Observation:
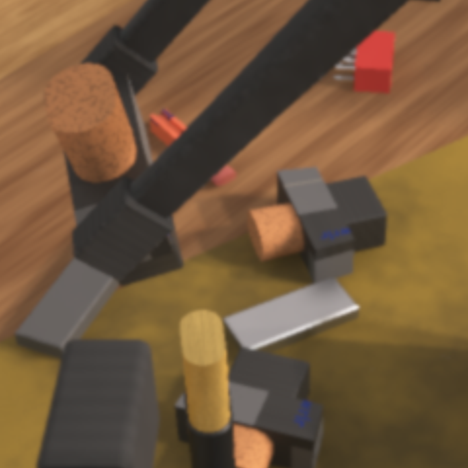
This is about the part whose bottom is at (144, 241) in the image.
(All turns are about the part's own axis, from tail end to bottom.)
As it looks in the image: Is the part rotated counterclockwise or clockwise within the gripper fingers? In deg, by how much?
Counterclockwise, 4.3°
